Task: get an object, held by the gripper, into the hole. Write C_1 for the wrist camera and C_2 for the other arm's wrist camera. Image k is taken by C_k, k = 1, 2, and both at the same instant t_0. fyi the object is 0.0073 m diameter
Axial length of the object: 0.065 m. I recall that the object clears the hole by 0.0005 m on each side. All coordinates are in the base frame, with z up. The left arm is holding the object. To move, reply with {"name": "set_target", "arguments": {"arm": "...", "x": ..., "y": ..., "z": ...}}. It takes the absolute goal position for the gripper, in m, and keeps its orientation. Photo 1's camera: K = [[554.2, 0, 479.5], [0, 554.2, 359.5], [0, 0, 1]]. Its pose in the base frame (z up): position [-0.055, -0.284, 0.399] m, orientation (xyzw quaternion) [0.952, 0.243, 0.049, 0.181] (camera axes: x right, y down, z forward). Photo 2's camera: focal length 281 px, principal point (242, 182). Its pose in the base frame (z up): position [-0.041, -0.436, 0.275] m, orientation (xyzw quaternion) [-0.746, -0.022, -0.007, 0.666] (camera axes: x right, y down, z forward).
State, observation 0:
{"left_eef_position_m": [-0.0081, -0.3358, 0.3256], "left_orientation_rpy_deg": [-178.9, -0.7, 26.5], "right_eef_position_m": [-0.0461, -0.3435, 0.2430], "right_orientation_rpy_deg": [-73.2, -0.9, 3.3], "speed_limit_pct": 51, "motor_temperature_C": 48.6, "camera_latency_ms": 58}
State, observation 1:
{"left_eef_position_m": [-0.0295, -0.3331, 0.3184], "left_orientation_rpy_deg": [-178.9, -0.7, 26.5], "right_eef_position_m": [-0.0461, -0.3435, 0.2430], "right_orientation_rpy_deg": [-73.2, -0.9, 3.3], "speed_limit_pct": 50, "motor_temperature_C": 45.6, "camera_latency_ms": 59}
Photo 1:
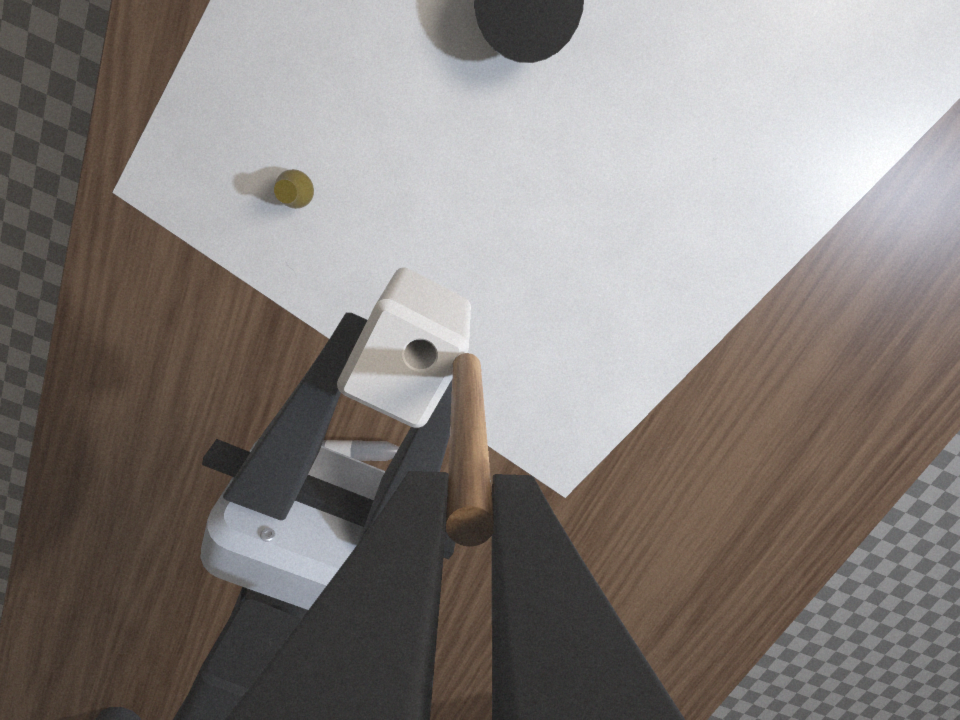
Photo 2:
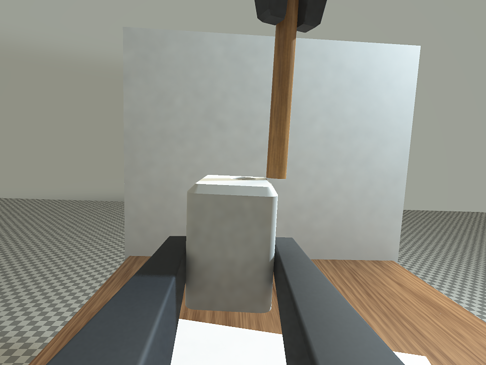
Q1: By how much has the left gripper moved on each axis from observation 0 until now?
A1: [-0.0214, 0.0027, -0.0072]
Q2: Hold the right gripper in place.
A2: {"name": "set_target", "arguments": {"arm": "right", "x": -0.0461, "y": -0.3435, "z": 0.2430}}
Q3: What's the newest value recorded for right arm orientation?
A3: [-73.2, -0.9, 3.3]
